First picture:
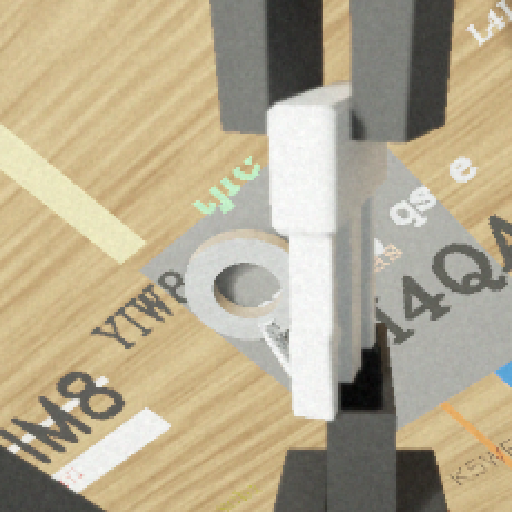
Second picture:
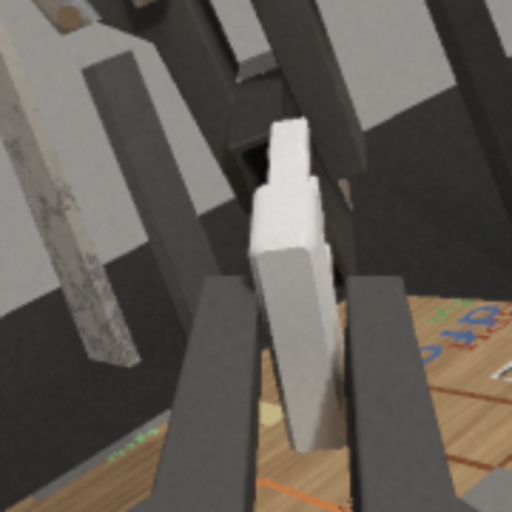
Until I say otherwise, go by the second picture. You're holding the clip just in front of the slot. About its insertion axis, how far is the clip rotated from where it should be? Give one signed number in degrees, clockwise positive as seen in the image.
+14°
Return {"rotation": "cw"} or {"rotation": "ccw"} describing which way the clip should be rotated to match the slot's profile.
{"rotation": "ccw"}
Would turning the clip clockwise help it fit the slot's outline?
No.
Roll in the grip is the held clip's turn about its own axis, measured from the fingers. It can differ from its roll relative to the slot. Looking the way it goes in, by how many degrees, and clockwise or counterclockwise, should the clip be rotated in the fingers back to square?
It should be rotated 9° clockwise back to square.
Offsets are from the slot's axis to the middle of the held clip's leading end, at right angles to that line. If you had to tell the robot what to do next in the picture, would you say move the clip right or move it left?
I'd say move it left.
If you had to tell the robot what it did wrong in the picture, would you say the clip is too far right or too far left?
I'd say it's too far right.
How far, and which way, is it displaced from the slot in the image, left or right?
1.3 mm right
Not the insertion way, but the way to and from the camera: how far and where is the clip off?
5.5 mm too close to the camera
